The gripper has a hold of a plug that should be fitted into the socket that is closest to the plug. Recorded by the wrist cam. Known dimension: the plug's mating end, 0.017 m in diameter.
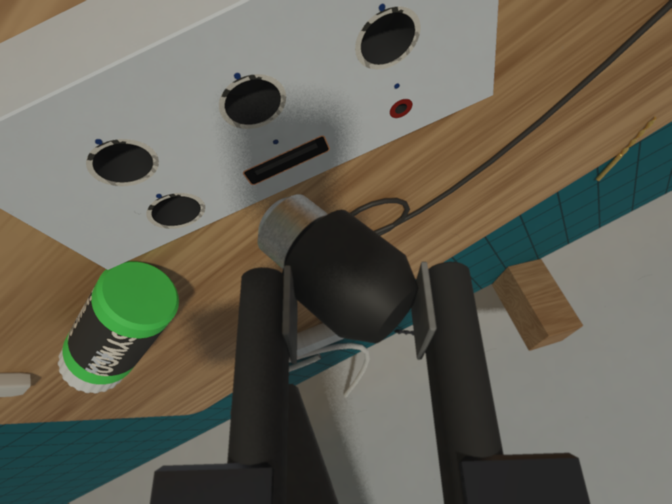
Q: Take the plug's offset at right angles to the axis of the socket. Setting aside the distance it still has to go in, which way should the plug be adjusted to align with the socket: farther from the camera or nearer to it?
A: Farther
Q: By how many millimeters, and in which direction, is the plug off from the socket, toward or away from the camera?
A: 6.7 mm toward the camera
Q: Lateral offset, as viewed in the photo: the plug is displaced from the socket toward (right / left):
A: Left
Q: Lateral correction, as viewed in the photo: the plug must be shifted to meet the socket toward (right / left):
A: Right
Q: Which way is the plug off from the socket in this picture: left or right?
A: left
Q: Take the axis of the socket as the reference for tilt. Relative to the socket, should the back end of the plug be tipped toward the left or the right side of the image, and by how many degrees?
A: Toward the left side, 28 degrees
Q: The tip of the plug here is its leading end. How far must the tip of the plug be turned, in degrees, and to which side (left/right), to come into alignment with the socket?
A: 28 degrees, right
